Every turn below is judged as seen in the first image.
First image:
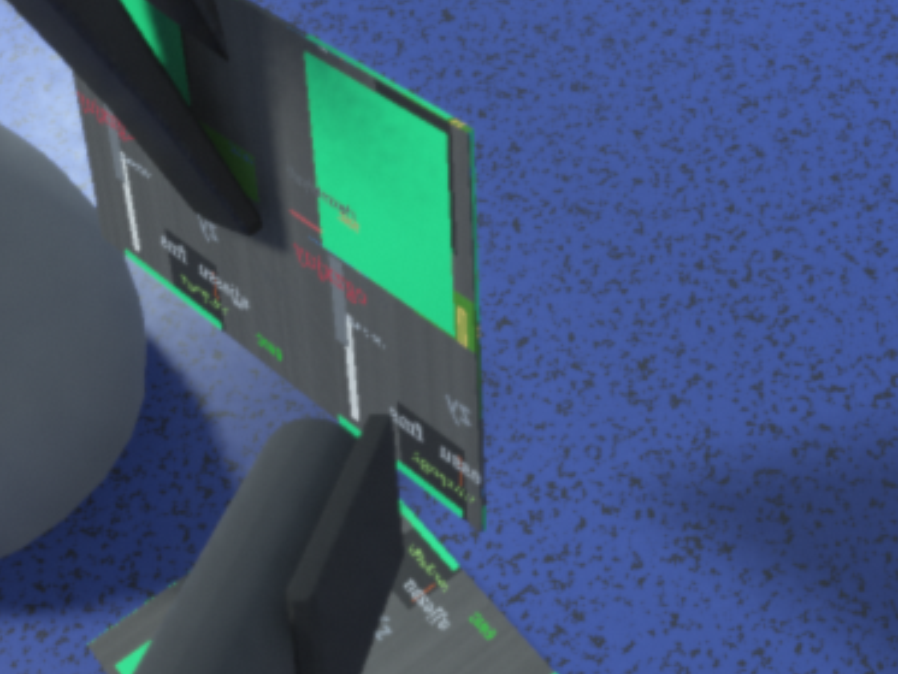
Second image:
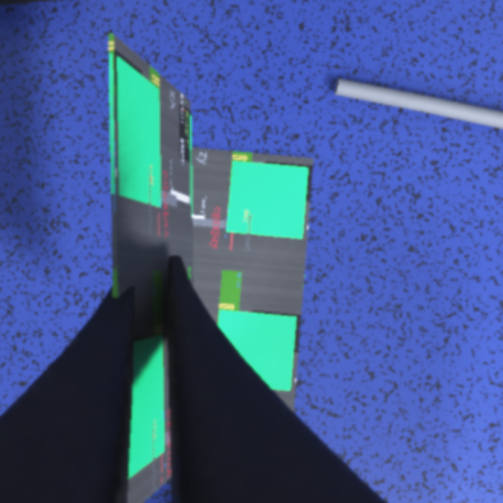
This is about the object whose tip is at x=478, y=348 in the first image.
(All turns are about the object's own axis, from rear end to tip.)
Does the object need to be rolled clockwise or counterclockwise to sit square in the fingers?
Counterclockwise

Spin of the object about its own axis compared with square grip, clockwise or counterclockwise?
Clockwise
